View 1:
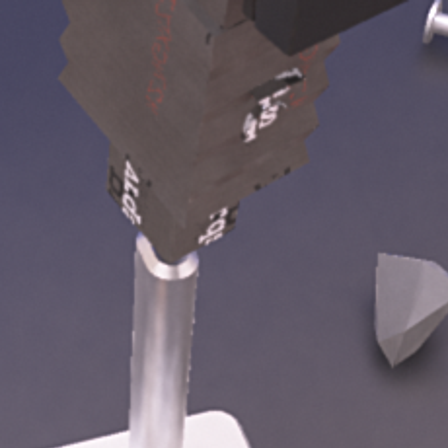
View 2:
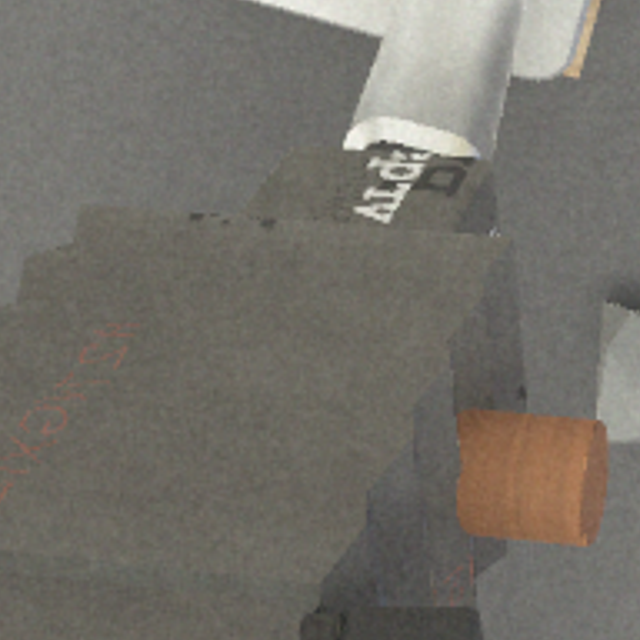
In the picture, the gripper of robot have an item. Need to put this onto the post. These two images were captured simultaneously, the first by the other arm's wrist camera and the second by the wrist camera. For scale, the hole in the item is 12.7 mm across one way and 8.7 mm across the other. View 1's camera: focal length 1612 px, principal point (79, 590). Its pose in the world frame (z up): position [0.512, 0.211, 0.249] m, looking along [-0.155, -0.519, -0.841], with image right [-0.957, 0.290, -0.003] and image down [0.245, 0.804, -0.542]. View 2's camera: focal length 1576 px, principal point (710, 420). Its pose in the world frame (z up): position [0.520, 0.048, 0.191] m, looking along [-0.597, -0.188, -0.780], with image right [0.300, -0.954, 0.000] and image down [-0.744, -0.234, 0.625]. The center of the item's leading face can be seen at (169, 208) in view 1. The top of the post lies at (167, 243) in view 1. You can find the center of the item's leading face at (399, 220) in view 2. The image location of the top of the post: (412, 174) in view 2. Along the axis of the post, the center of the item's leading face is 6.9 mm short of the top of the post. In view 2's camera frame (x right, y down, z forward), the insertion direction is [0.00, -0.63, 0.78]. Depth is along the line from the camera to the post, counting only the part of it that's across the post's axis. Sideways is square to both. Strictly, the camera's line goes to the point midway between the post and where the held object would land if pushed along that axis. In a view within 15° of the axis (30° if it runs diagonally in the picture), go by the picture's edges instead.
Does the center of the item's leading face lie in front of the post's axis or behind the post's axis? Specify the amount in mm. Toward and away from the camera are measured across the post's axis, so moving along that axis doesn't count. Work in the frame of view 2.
0.0 mm

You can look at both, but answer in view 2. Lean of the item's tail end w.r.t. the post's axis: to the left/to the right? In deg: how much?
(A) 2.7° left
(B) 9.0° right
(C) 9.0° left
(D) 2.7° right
C

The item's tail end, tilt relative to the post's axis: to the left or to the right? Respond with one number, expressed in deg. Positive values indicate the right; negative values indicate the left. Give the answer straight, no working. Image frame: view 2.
-9.0

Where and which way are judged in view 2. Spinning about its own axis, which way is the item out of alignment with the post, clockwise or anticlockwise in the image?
It's out anticlockwise.

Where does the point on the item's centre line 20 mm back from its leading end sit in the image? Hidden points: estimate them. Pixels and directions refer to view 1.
(183, 112)

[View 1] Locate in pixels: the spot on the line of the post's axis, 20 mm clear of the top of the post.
(174, 136)

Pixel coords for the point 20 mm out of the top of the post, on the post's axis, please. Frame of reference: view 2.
(370, 317)

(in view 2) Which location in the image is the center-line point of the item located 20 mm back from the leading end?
(308, 361)

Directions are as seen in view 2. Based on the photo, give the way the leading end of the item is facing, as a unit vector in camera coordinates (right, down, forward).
[0.15, -0.58, 0.80]

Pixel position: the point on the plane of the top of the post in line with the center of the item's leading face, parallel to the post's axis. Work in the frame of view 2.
(412, 175)

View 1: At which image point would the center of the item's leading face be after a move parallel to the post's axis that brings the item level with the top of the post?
(167, 243)

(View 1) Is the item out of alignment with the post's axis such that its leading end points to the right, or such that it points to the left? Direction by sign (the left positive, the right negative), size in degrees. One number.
2.9
